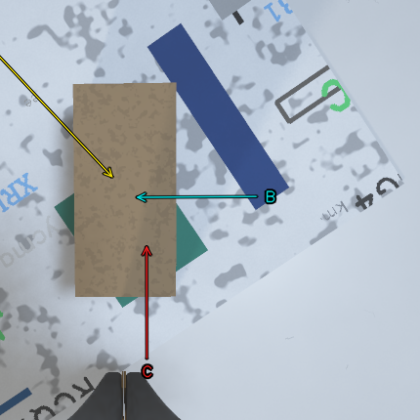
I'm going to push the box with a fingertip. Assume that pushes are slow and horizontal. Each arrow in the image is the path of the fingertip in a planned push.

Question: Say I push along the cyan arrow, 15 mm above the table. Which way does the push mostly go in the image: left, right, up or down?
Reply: left

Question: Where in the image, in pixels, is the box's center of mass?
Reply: [124, 196]

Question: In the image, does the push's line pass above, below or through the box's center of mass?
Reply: Through it

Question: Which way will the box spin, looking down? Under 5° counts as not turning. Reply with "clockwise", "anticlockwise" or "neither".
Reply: neither
